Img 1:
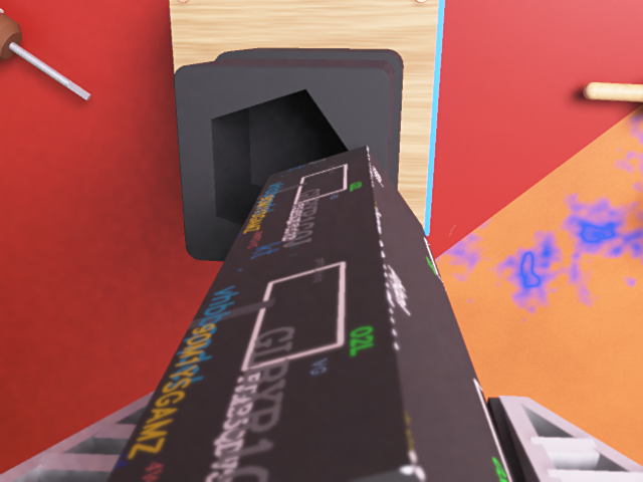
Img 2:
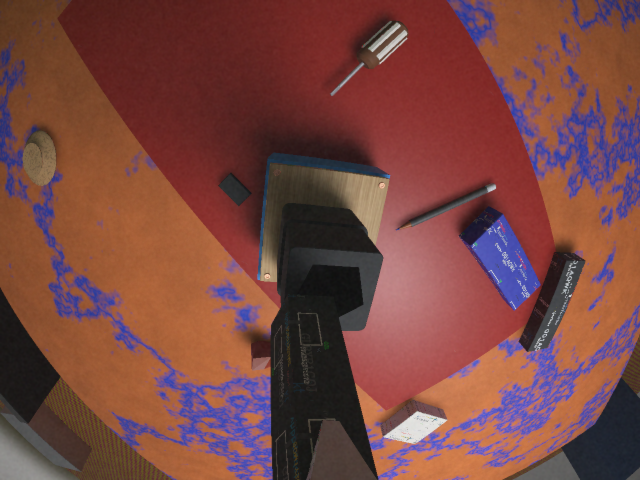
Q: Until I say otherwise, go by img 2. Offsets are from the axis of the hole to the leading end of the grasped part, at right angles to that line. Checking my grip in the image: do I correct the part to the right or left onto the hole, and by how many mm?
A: Right, 15 mm
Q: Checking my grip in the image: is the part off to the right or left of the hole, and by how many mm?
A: Left, 15 mm
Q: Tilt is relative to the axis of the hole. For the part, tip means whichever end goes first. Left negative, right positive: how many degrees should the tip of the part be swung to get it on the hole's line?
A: -2°
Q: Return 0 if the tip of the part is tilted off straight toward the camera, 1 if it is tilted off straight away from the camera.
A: 0
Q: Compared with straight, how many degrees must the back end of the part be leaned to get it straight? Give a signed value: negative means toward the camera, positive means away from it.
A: -5°
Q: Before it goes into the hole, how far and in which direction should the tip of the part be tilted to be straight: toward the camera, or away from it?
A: 5° away from the camera
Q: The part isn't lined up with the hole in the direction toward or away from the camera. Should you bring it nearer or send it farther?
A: Nearer
